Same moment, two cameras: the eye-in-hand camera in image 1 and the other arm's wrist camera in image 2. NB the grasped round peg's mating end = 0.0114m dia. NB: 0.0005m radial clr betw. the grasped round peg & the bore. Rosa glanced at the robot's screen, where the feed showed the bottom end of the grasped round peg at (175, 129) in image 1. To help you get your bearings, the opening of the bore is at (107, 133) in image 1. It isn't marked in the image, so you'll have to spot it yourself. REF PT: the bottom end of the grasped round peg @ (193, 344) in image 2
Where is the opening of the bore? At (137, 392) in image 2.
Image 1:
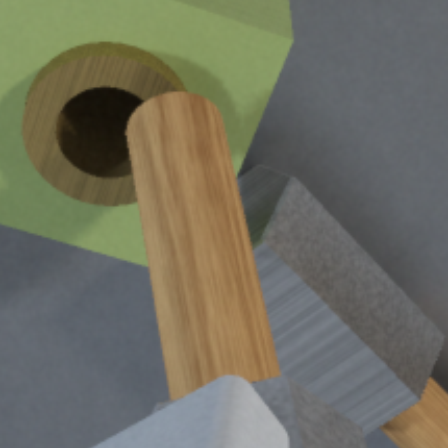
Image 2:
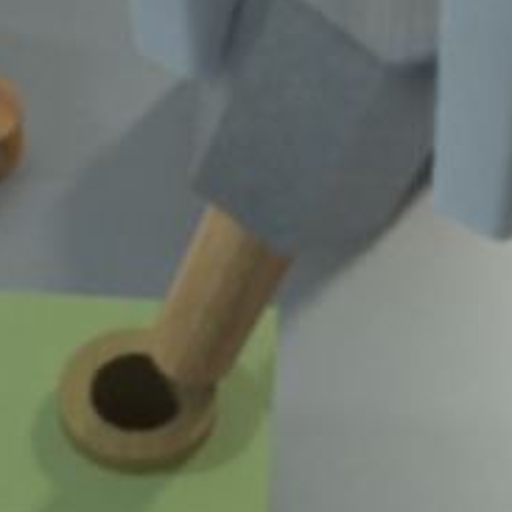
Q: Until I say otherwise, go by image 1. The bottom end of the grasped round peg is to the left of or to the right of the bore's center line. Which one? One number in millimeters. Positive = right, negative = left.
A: 8
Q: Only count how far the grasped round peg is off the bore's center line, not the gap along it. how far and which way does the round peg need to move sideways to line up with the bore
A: 8 mm left
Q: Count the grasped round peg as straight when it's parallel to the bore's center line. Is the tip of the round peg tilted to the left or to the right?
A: The tip is tilted to the left.
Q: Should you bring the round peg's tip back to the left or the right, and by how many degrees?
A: The right, 9.1°
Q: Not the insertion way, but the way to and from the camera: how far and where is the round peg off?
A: 3 mm too close to the camera
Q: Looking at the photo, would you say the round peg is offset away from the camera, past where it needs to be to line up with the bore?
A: No
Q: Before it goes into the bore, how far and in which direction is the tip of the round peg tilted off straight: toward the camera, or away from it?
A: 12.3° toward the camera
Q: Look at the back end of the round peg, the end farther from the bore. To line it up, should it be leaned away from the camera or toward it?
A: Toward it
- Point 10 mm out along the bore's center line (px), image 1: (103, 175)
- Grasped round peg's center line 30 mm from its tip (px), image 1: (212, 319)
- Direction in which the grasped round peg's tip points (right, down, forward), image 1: [-0.19, -0.74, 0.64]
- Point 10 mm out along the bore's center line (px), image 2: (137, 346)
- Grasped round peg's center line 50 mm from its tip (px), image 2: (296, 146)
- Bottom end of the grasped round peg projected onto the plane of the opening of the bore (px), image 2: (193, 362)
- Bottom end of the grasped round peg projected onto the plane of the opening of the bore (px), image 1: (175, 114)
